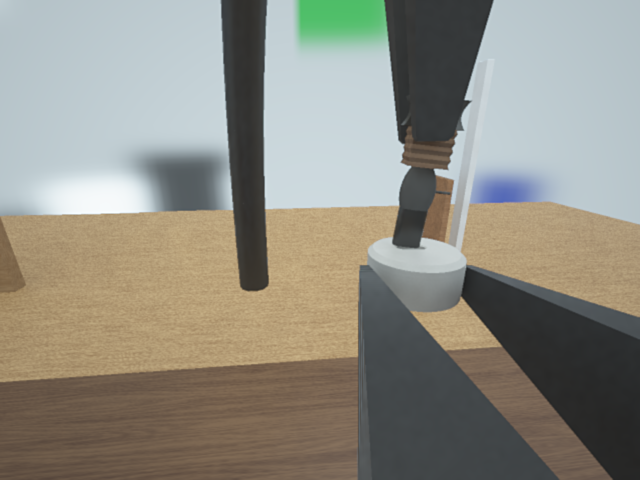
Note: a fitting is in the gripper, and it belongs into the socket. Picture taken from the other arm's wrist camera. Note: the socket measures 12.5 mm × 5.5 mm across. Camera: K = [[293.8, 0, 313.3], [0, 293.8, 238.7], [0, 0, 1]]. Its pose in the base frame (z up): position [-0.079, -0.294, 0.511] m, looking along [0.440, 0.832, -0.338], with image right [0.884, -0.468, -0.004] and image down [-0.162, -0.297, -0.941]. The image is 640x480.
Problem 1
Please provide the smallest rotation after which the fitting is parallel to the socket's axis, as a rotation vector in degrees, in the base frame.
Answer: [-5, -4, 0]

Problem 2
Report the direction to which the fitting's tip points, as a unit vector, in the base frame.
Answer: [-0.09, 0.05, -0.99]

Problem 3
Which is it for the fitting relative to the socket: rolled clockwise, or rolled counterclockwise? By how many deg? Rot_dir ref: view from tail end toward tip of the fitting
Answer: 4 degrees clockwise

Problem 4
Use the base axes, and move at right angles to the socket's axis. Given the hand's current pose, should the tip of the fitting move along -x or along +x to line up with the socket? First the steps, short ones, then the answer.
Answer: Move right ≈ 2.4 mm, along [0.69, -0.73, 0.01]
Move to the far side ≈ 1.0 mm, along [0.73, 0.69, -0.03]
x: 2.4 × 0.69 + 1.0 × 0.73 = 2.4 mm
Answer: +x

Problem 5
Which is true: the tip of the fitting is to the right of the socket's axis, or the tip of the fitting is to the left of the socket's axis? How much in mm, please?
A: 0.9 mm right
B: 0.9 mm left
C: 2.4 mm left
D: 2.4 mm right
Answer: C

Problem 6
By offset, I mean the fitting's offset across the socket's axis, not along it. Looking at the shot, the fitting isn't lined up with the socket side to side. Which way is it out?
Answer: Left

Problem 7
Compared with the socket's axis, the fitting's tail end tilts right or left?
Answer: right

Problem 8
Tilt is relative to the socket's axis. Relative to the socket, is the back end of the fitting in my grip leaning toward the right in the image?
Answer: Yes

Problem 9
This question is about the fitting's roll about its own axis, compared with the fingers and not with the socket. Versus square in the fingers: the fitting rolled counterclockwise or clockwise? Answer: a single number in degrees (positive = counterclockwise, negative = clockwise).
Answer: -4

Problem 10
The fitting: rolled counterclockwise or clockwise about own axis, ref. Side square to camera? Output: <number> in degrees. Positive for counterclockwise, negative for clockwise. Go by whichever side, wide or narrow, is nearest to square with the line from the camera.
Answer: +16
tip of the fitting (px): (405,245)
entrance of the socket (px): (411,246)
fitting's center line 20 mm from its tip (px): (415,200)
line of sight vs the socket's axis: 72 degrees
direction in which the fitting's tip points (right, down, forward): [-0.10, 0.93, 0.34]
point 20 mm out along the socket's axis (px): (416,201)
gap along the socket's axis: 0.8 mm
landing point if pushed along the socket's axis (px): (405,247)
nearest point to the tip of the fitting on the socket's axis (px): (411,245)
